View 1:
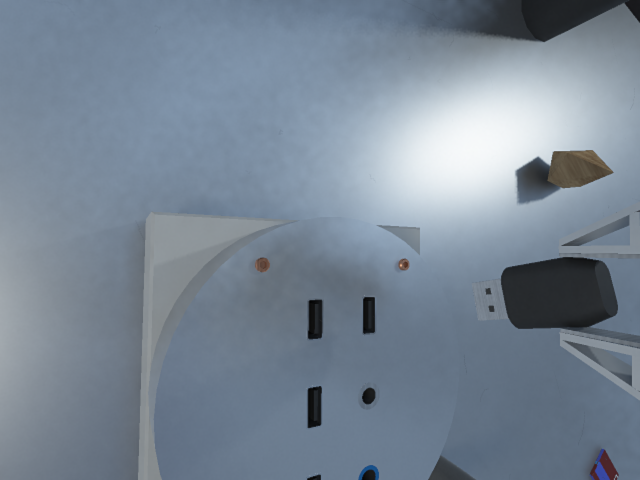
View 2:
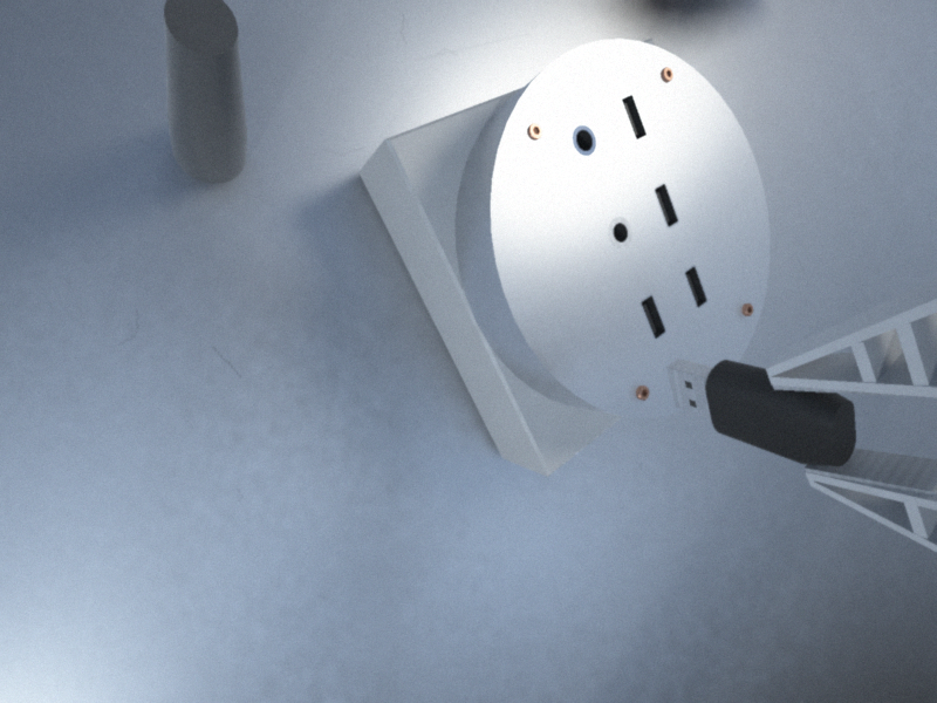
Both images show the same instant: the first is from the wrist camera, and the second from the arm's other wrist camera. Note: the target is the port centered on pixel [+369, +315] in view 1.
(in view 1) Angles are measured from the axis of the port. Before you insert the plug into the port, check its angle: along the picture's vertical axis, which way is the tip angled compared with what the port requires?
Down
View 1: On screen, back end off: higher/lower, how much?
Higher, 11°
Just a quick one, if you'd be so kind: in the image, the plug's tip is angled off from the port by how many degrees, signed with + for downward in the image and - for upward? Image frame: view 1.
+11°
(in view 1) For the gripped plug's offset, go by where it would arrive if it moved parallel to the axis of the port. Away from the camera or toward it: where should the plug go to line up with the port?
Toward it
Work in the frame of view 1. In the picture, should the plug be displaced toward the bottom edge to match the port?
Yes
